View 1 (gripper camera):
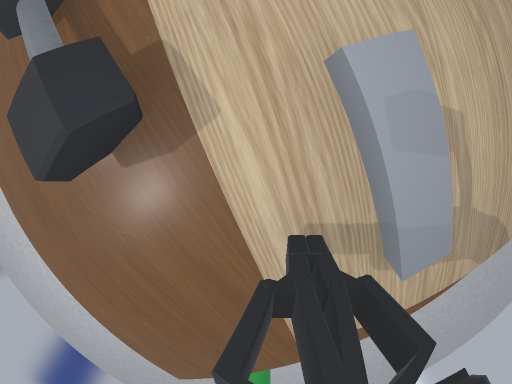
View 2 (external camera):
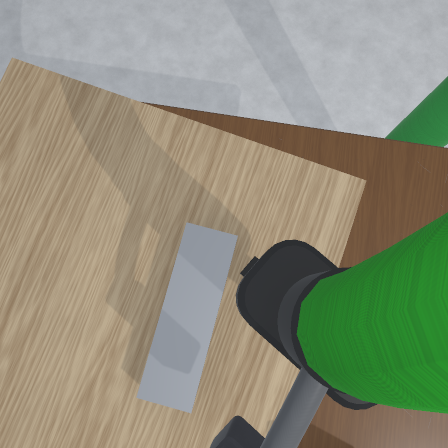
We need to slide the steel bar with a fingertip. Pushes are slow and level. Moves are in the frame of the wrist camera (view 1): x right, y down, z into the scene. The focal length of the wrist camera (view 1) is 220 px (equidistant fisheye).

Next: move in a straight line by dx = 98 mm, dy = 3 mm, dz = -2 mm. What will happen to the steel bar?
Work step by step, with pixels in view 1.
The push goes from [303, 249] to [427, 243].
In view 1, it goes mostly right.
The center of mass is at [407, 167].
The push's line passes below the center of mass.
Pushing right, below the center of mass, turns it counterclockwise.
Answer: It slides, and turns counterclockwise by about 25° (seen from above).
